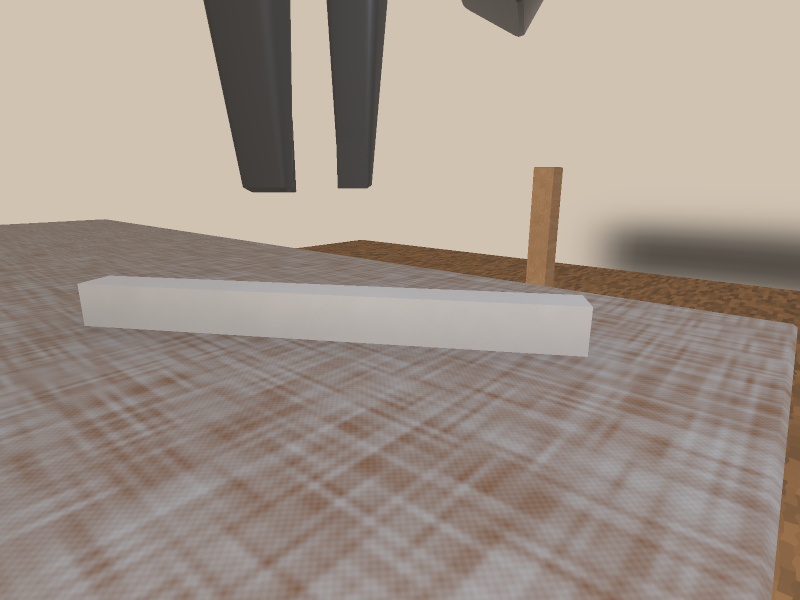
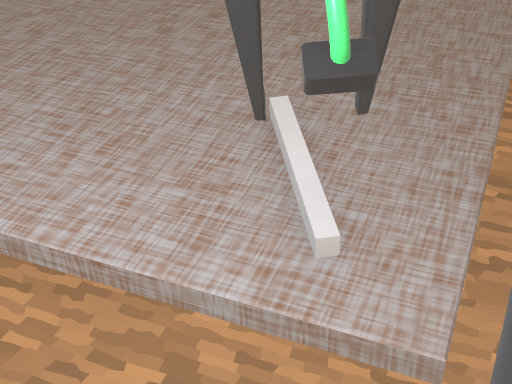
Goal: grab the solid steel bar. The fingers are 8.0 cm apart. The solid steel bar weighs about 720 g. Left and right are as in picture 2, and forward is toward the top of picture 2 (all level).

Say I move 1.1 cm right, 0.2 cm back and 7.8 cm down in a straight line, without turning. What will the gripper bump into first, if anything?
The table
